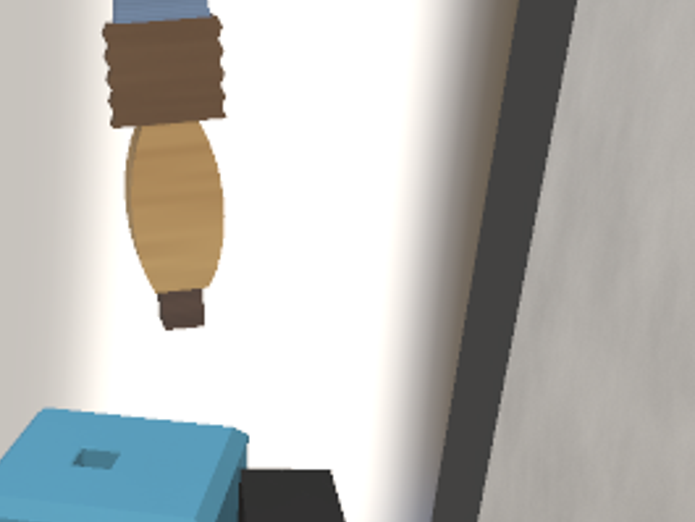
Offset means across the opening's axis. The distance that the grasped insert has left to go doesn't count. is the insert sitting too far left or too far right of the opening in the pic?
too far right
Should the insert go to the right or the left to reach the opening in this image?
The left
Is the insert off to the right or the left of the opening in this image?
The right
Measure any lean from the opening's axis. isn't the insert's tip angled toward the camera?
yes
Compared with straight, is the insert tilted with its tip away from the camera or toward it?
It's tilted with its tip toward the camera.
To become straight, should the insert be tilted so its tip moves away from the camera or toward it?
It should be tilted so its tip moves away from the camera.
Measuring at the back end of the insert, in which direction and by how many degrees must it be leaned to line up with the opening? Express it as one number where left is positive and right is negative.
-4°
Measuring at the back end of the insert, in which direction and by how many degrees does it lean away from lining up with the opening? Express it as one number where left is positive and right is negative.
+4°
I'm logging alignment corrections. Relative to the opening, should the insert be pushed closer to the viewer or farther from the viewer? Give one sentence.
It should be pushed farther from the viewer.
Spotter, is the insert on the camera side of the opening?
Yes
